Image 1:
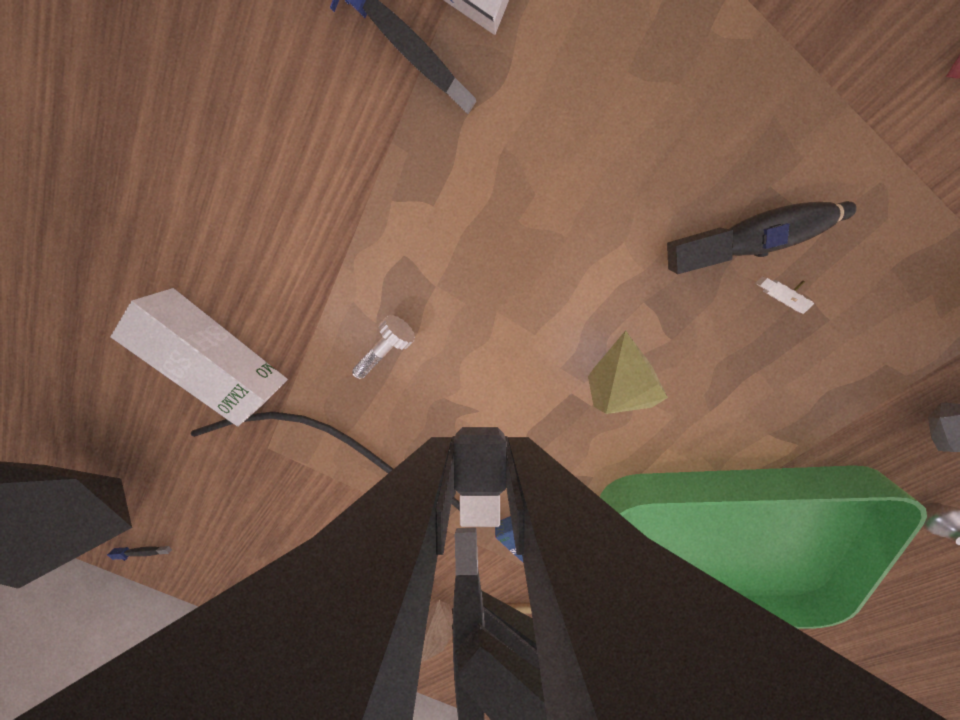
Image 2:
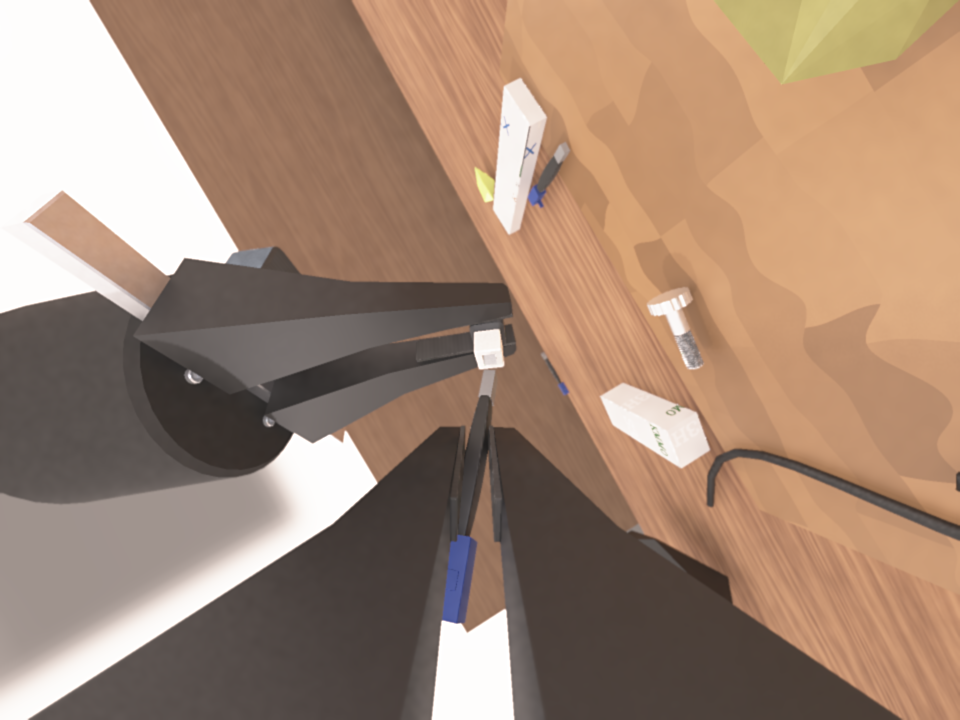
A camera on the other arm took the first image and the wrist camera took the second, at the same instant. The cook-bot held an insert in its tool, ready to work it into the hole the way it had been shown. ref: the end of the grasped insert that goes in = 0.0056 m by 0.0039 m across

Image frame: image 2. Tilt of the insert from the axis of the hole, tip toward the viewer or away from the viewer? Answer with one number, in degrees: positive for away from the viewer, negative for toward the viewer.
1
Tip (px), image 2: (491, 374)
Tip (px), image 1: (465, 530)
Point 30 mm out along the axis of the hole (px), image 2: (495, 448)
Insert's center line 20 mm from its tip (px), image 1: (468, 611)
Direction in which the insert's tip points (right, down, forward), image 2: [0.17, -0.81, 0.57]
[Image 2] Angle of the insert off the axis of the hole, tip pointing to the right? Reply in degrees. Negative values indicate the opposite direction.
12
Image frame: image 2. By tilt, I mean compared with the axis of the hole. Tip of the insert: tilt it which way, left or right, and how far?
12° to the left
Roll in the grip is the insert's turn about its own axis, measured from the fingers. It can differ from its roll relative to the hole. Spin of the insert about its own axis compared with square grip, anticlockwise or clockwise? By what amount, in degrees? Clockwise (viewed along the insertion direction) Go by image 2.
Anticlockwise, 12°
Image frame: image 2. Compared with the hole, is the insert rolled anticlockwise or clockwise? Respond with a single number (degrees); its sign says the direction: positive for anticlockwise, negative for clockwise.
2
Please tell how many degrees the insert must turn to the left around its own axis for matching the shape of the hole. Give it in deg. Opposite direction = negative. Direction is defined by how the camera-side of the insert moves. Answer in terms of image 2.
-2
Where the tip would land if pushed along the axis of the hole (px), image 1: (465, 518)
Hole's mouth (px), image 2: (489, 360)
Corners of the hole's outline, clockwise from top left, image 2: (481, 355), (495, 353), (497, 364), (484, 365)
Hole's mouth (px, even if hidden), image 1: (480, 518)
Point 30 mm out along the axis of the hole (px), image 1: (480, 624)
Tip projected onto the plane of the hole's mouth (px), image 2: (490, 366)
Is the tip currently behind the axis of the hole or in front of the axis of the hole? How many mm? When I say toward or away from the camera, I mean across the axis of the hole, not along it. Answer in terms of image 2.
Behind, 3.8 mm
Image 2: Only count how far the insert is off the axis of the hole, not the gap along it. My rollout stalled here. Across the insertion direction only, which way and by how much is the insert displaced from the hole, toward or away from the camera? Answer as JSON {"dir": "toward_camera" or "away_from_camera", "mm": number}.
{"dir": "away_from_camera", "mm": 3.8}
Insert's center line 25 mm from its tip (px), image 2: (478, 445)
